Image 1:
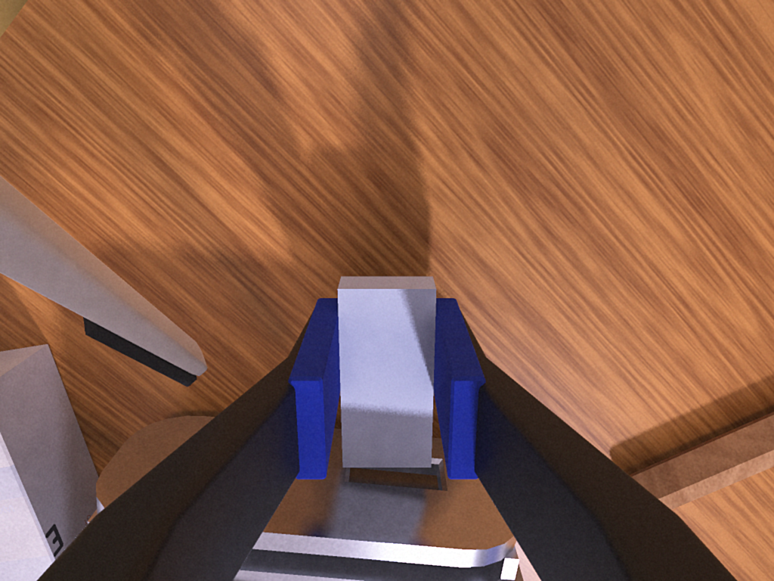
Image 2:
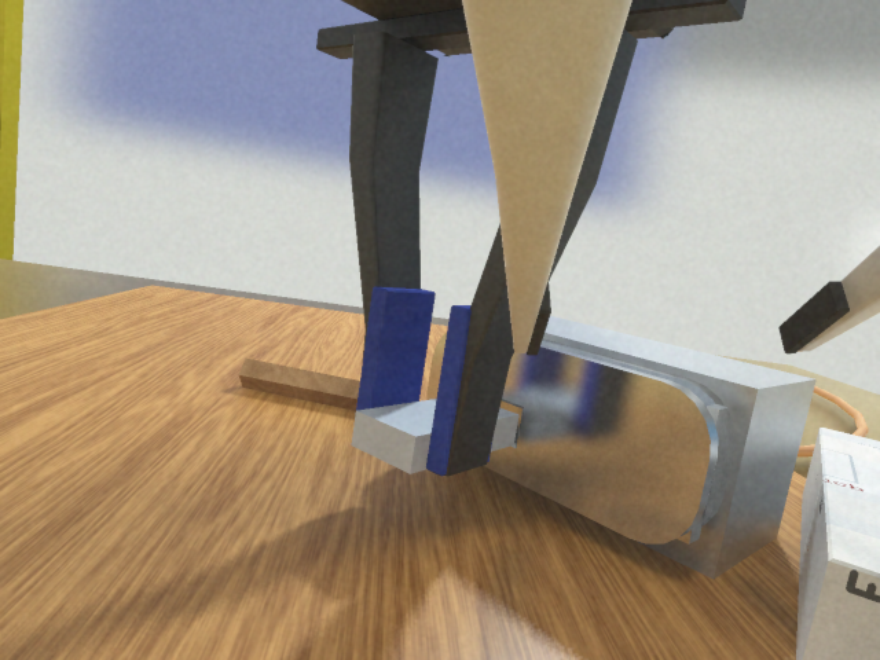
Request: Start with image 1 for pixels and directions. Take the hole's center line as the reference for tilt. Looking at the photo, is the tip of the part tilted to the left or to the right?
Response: To the right.
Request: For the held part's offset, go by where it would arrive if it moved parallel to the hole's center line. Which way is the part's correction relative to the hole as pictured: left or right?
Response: Right
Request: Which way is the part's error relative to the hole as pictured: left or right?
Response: Left
